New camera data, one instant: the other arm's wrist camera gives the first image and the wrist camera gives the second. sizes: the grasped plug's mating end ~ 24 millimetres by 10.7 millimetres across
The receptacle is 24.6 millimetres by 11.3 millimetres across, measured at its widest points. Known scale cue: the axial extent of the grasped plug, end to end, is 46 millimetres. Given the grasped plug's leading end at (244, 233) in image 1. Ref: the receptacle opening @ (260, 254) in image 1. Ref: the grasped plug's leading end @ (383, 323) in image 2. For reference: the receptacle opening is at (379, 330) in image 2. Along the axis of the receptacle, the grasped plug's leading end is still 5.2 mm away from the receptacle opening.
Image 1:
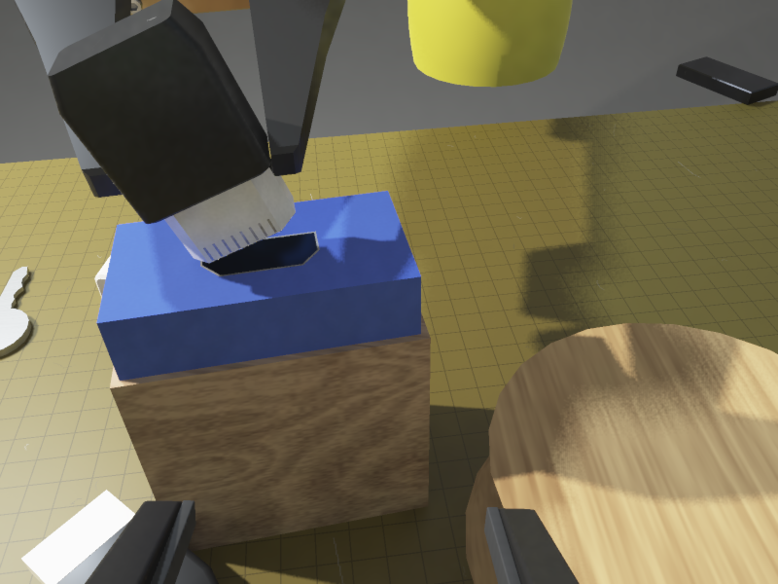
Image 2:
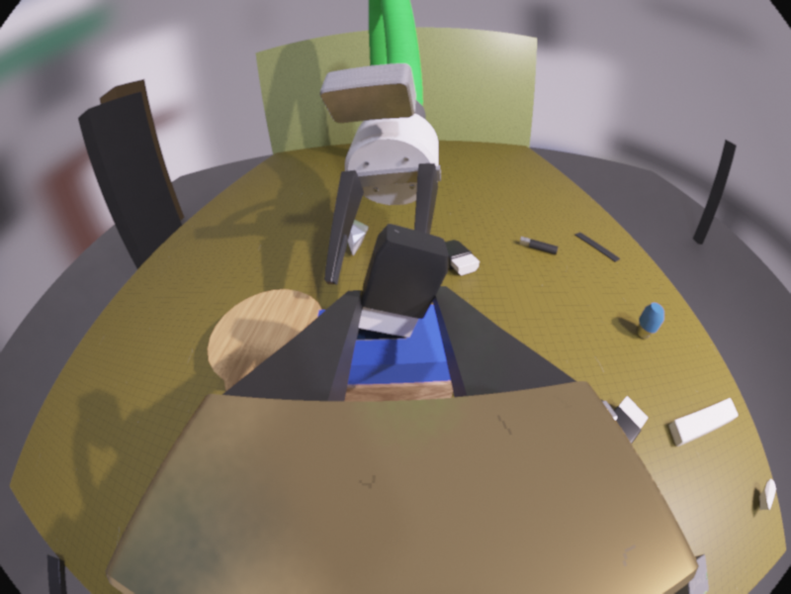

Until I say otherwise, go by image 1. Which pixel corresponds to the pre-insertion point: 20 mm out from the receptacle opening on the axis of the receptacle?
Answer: (245, 172)

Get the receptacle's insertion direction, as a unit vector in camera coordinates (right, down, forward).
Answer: [0.03, 0.78, 0.63]

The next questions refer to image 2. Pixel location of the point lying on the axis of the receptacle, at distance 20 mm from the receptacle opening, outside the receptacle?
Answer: (375, 298)

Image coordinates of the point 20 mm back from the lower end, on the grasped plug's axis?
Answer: (396, 291)

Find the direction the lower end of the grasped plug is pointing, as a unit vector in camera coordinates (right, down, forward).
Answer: [-0.29, 0.72, 0.63]

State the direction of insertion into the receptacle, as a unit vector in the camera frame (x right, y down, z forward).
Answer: [0.05, 0.75, 0.66]

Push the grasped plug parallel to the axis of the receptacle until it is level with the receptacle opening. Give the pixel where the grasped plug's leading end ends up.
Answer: (384, 331)

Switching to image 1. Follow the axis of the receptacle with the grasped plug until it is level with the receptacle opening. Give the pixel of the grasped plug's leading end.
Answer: (248, 253)

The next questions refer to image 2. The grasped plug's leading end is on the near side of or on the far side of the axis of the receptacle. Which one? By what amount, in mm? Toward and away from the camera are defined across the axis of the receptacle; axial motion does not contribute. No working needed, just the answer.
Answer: 1.2 mm to the near side

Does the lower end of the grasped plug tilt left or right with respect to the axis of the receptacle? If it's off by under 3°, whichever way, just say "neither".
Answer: Left

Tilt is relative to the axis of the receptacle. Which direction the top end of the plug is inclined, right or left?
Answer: It is inclined to the right.

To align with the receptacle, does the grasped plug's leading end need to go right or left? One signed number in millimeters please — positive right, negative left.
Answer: -2.4

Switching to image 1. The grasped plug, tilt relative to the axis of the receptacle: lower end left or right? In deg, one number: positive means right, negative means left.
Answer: 19.7

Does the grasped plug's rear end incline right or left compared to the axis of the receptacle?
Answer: Left
